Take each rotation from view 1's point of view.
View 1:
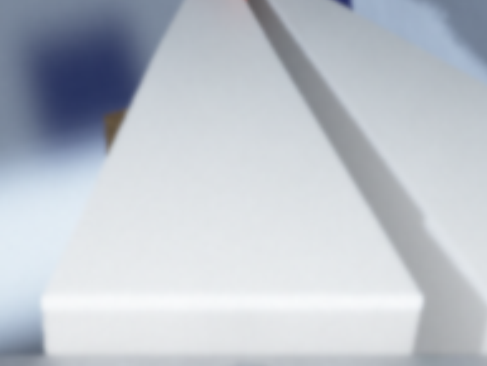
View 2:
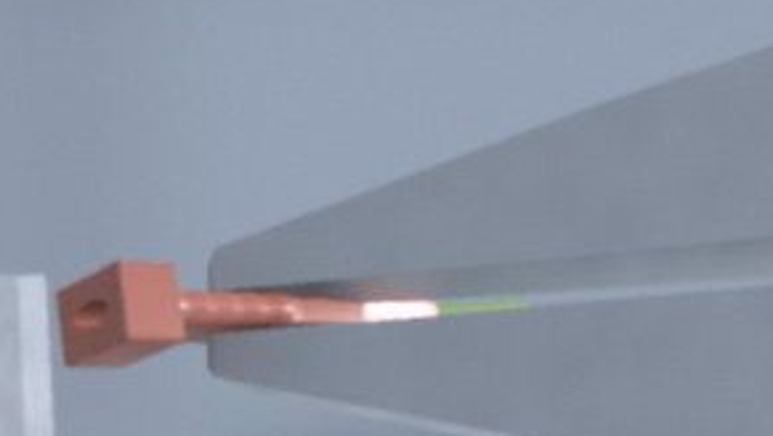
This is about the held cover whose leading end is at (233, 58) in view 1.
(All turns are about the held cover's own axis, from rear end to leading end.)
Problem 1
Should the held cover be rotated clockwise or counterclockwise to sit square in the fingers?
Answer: Counterclockwise

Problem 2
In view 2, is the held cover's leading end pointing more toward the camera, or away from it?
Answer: Toward
